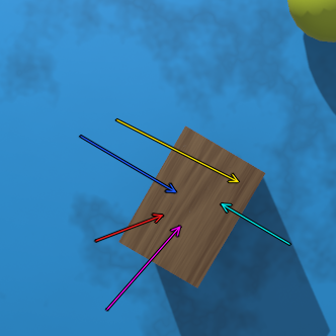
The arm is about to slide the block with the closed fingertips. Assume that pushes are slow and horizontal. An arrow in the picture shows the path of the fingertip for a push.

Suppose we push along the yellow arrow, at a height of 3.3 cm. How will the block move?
It slides, and turns clockwise by about 60° (seen from above).

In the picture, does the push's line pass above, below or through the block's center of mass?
Above it

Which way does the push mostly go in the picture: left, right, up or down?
right
